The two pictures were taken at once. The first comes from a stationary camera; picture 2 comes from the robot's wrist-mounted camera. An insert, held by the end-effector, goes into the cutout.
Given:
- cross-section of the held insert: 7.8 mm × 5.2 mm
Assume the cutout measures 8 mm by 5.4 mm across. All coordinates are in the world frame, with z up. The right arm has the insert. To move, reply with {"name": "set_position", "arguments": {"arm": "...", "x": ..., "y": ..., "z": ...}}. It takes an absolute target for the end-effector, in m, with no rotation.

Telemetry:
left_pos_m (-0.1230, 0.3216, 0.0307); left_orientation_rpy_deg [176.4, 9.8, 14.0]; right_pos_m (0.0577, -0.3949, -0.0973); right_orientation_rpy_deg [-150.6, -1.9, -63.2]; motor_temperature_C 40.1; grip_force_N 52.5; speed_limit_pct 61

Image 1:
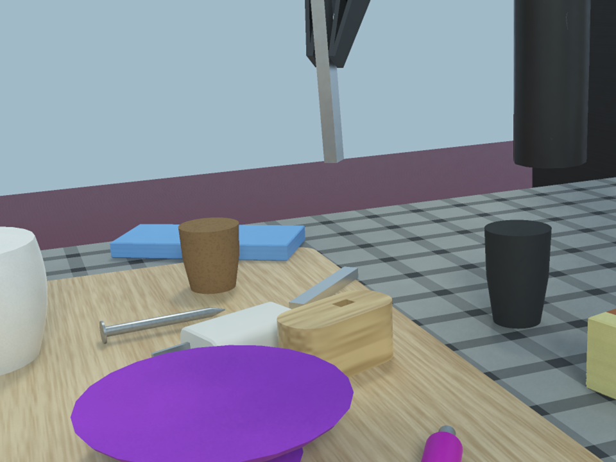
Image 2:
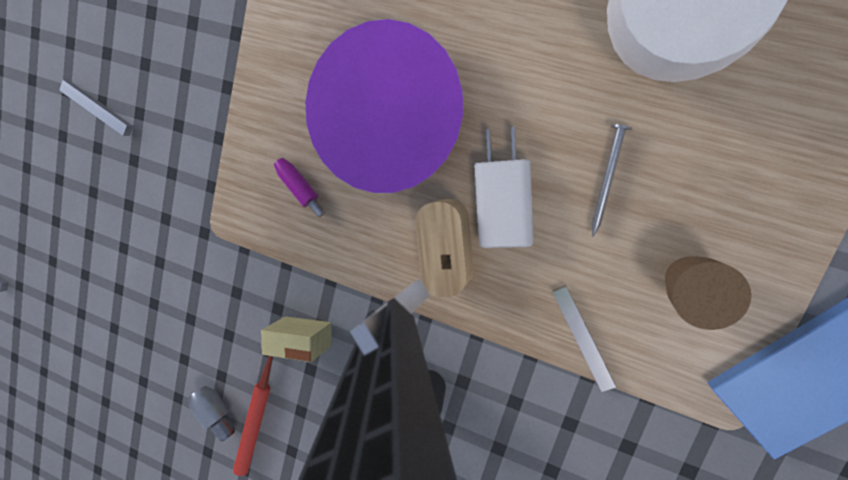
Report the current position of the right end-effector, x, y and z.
(0.0577, -0.3949, -0.0973)

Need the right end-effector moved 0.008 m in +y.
{"name": "set_position", "arguments": {"arm": "right", "x": 0.0577, "y": -0.3869, "z": -0.0973}}

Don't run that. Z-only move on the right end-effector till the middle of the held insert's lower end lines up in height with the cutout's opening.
{"name": "set_position", "arguments": {"arm": "right", "x": 0.0577, "y": -0.3949, "z": -0.1540}}
